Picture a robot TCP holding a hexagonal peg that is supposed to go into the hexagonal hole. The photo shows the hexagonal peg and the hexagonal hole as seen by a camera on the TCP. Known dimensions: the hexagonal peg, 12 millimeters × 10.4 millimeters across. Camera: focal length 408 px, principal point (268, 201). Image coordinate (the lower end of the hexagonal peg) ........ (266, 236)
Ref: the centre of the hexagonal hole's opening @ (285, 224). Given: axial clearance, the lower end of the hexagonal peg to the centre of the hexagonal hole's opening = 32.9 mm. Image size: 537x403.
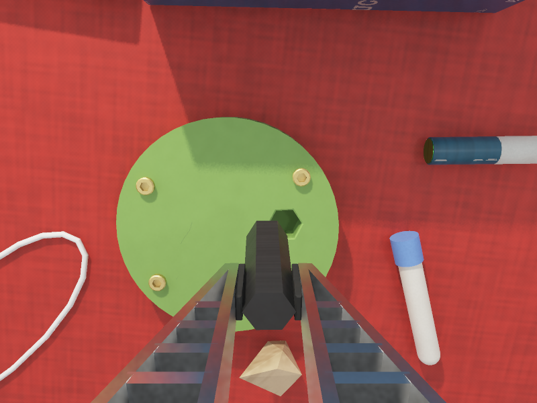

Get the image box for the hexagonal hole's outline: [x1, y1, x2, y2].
[269, 210, 300, 239]
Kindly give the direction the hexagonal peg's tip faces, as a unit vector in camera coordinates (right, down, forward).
[-0.02, -0.44, 0.90]
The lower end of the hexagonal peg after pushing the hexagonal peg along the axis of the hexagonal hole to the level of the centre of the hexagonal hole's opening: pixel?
(267, 209)
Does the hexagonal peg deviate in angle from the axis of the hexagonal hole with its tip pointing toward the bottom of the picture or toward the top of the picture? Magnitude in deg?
14° up
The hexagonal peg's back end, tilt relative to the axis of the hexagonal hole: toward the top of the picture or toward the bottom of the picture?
Down
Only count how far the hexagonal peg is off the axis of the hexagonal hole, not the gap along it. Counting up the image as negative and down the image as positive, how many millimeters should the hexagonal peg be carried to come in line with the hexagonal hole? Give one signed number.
+5.9 mm
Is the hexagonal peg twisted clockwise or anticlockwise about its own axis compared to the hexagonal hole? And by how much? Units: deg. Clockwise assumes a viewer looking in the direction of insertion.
3° clockwise
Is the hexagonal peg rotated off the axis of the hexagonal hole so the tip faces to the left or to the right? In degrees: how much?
1° left
